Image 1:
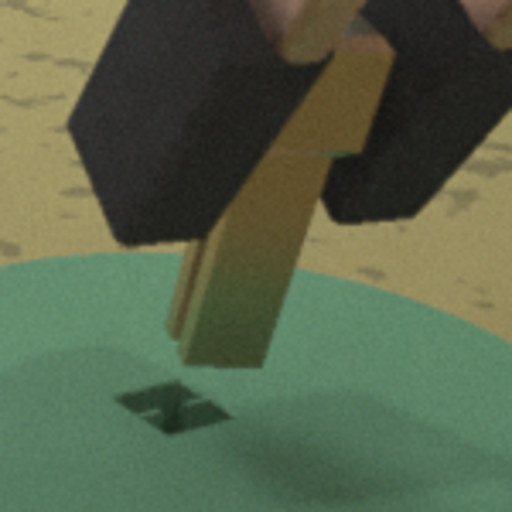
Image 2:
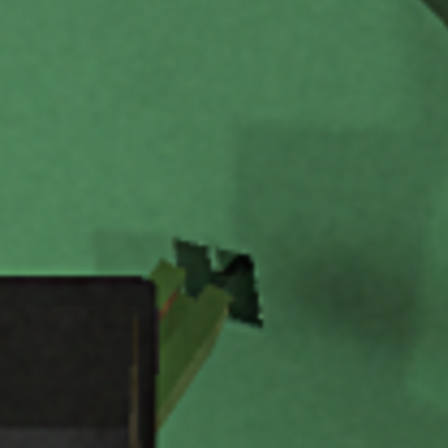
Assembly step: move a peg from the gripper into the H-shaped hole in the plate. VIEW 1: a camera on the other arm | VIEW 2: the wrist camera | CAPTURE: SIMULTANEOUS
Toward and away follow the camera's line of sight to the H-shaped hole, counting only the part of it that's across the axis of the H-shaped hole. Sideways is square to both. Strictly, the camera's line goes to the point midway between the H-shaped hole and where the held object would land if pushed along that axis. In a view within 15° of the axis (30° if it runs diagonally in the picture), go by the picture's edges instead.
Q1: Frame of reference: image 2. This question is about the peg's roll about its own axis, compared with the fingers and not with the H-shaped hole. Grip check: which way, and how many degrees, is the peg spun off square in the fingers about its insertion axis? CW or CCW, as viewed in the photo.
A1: CW 15°

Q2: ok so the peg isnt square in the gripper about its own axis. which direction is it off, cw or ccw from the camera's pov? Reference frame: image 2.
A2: cw

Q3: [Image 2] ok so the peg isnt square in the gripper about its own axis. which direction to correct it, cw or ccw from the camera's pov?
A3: ccw

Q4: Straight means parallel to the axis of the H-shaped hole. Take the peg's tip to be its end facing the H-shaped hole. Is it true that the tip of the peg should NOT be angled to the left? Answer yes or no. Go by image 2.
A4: yes

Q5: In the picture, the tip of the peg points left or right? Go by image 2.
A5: left

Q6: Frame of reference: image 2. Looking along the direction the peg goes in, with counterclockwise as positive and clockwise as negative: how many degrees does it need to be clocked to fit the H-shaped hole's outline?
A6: 25°

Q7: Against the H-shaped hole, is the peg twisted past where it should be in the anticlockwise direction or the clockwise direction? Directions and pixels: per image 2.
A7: clockwise

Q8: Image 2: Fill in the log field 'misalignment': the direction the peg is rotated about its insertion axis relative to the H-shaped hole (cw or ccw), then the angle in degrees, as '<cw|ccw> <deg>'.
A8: cw 25

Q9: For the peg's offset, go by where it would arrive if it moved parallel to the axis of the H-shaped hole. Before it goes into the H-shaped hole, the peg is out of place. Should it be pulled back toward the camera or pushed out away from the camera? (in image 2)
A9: Pushed out

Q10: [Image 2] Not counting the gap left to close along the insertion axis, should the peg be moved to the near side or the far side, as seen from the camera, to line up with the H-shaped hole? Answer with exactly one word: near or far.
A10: far
